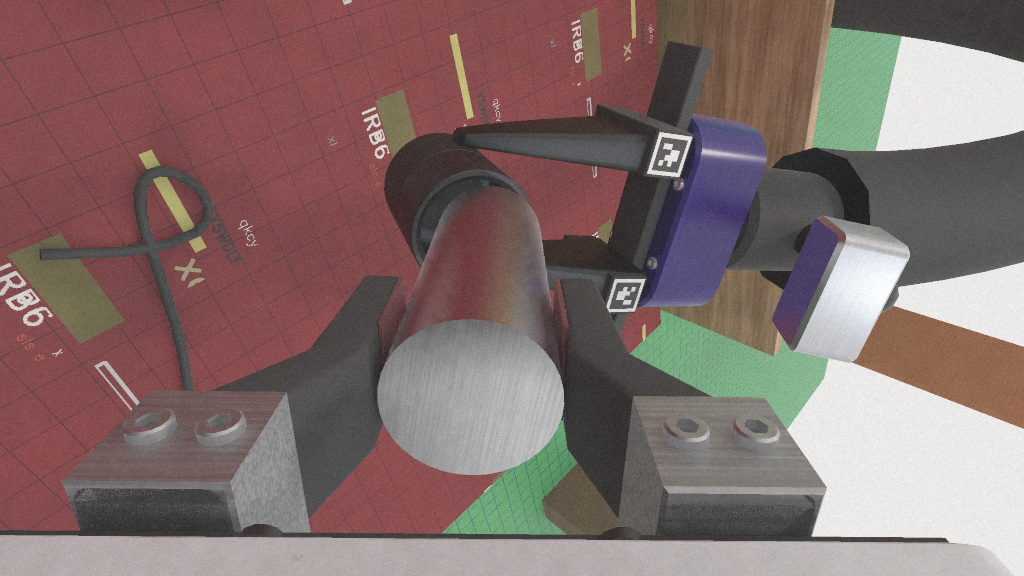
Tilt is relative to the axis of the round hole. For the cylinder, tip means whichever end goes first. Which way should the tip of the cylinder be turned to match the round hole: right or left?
Left
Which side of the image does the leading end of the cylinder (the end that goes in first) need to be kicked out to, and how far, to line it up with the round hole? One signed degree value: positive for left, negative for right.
21°
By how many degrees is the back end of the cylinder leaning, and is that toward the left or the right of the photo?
21°, toward the left.
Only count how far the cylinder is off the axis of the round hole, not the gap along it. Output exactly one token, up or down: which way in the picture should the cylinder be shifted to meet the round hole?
down
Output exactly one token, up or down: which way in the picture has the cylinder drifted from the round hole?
up
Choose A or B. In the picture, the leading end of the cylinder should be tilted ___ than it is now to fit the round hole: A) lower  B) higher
B
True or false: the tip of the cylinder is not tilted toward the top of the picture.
True
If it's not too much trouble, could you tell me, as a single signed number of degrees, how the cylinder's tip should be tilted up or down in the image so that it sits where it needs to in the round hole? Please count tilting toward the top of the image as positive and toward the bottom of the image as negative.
+6°
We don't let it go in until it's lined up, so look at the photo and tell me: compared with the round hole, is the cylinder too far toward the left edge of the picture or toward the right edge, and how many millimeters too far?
Toward the right edge, 3.0 mm
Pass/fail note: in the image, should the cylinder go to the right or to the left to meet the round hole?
To the left
